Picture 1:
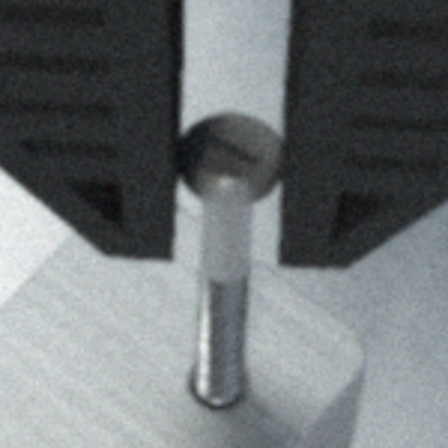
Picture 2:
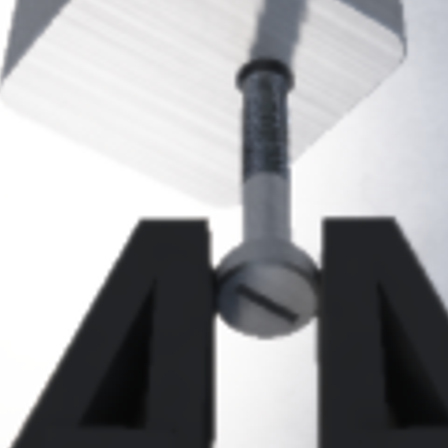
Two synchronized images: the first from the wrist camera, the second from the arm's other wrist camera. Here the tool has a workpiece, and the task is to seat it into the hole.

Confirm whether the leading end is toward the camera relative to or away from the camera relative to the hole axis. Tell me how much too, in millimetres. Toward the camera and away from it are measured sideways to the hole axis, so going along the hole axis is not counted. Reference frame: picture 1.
0.6 mm toward

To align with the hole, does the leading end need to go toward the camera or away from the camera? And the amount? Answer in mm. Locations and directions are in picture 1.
0.6 mm away

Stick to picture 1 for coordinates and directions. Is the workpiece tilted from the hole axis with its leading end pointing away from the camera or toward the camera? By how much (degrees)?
12 deg toward

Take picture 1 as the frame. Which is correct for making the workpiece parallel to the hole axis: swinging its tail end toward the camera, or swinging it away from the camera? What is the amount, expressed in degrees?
12 deg toward
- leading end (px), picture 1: (218, 385)
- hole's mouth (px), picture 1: (218, 382)
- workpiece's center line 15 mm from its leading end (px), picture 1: (225, 262)
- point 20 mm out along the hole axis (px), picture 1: (224, 258)
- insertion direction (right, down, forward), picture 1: [0.02, 0.57, 0.82]
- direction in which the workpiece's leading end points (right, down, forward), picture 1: [0.00, 0.72, 0.69]
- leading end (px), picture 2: (264, 88)
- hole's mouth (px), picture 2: (265, 80)
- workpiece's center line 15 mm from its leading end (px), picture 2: (265, 193)
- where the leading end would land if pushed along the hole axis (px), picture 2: (264, 84)
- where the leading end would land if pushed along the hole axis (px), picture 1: (218, 388)

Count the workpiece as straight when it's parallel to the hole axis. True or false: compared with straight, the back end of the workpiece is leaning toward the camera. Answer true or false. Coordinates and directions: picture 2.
true

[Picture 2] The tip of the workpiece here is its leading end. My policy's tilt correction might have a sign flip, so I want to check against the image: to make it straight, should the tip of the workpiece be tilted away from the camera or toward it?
The tip should be tilted toward the camera.
